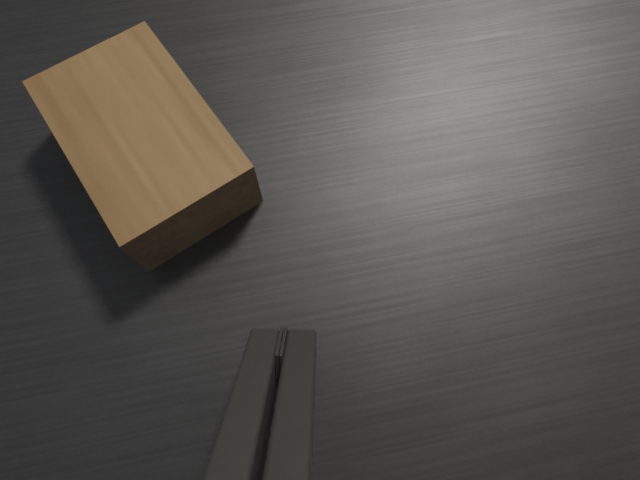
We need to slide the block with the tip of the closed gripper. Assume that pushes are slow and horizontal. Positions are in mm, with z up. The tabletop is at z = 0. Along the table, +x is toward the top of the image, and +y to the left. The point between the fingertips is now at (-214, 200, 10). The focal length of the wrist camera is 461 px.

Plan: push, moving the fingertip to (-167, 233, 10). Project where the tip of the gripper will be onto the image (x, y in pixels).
(178, 184)

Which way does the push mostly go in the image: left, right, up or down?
up

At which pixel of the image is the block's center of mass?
(146, 143)

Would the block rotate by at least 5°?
No.
